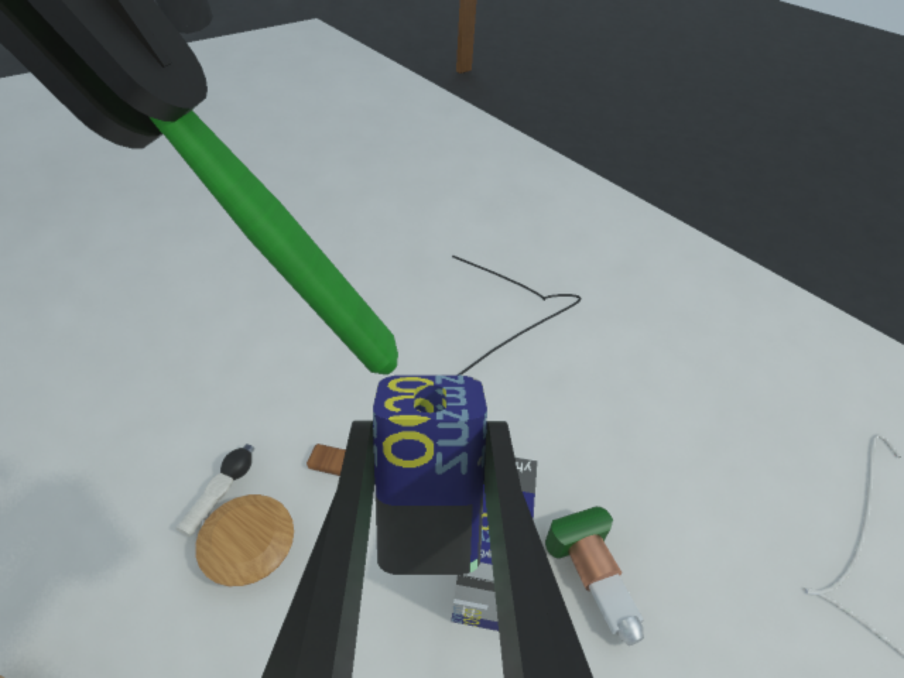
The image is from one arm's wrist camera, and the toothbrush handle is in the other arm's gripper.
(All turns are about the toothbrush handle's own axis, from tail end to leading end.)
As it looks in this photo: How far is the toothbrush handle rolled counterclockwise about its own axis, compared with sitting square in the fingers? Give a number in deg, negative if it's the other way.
10
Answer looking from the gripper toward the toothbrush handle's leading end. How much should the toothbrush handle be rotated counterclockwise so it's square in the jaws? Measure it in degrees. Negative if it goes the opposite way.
-10
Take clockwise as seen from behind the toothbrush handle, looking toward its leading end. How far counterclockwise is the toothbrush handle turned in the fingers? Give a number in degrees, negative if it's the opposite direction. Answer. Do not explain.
10
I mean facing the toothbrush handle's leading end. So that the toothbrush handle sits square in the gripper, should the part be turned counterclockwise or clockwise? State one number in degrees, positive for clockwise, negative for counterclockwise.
-10
